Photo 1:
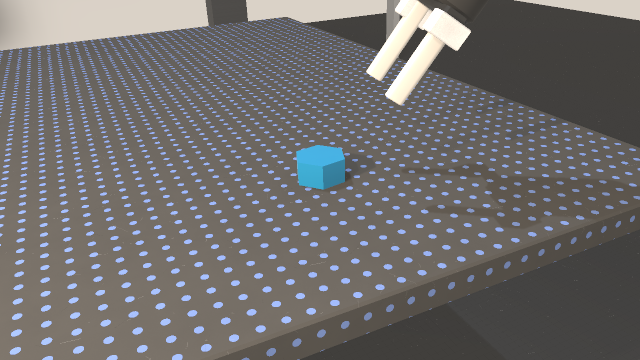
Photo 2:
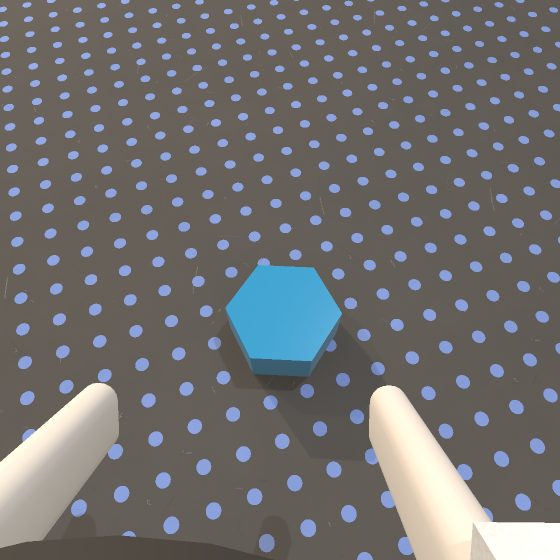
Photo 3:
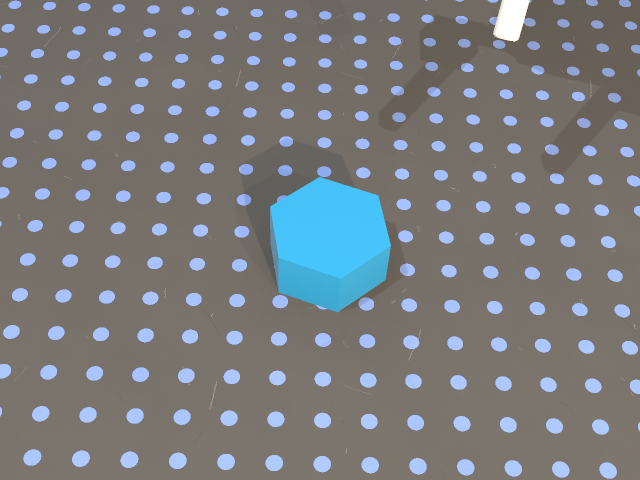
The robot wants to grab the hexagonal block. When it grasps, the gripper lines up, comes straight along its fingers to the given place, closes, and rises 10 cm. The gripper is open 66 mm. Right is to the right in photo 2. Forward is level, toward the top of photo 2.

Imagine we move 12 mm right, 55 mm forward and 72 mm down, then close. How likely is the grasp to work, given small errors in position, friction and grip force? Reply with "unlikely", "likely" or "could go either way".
could go either way

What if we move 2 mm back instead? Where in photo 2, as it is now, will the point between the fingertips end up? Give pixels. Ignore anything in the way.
(243, 422)

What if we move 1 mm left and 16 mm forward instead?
(243, 358)

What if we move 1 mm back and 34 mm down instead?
(251, 437)

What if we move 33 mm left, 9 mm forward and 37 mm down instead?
(157, 410)

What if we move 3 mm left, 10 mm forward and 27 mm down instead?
(240, 400)

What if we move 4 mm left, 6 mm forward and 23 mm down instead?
(236, 411)

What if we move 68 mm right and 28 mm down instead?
(465, 432)
